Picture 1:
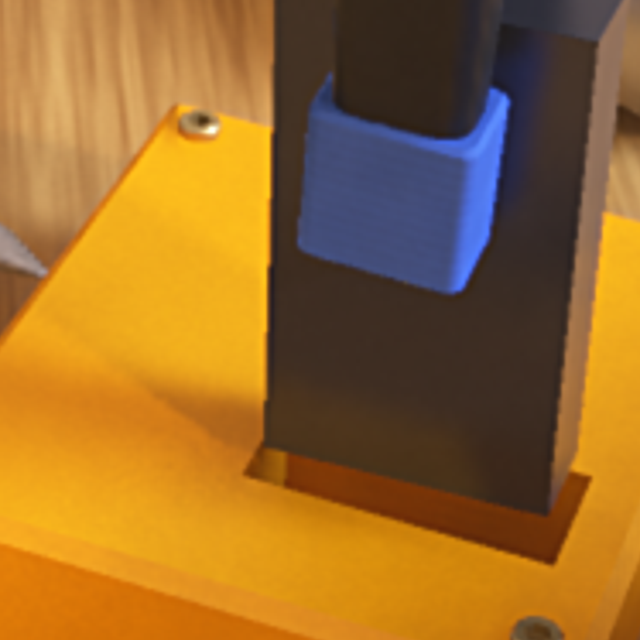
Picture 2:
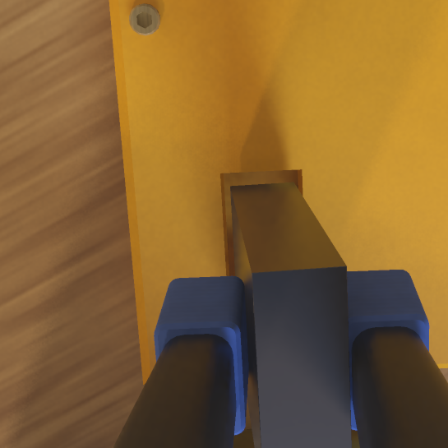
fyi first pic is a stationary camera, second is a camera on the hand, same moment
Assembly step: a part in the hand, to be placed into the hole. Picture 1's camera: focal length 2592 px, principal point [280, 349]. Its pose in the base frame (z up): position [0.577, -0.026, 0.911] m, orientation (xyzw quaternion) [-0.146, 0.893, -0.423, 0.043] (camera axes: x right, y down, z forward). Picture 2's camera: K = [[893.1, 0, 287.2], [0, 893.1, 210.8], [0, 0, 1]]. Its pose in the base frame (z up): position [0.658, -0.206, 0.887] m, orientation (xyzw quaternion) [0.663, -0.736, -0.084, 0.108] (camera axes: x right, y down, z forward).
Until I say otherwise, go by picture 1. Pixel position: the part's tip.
[420, 450]
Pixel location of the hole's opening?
[417, 476]
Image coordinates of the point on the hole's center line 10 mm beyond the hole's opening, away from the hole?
[426, 395]
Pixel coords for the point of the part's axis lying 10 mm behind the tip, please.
[426, 363]
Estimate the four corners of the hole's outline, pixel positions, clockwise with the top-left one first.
[290, 391], [592, 476], [554, 566], [241, 475]
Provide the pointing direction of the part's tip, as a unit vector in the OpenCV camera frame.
[-0.02, 0.82, 0.58]
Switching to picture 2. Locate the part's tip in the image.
[266, 267]
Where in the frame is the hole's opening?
[265, 261]
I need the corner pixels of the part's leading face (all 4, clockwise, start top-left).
[230, 186], [293, 182], [300, 344], [239, 349]
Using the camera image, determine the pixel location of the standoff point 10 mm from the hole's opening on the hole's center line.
[266, 281]
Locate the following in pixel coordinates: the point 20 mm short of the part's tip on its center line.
[278, 306]
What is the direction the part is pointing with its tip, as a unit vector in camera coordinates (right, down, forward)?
[-0.11, -0.22, 0.97]
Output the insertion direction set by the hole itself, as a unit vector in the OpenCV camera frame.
[-0.05, -0.27, 0.96]
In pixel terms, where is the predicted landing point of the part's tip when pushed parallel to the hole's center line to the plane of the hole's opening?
[265, 261]
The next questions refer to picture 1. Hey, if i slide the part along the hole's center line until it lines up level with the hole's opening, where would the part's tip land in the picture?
[417, 475]
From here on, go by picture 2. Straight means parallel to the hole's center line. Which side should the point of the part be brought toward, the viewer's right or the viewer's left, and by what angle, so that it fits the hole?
The viewer's right, 4°
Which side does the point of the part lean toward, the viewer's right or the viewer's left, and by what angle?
The viewer's left, 4°
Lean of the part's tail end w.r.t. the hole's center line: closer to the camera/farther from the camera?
Closer
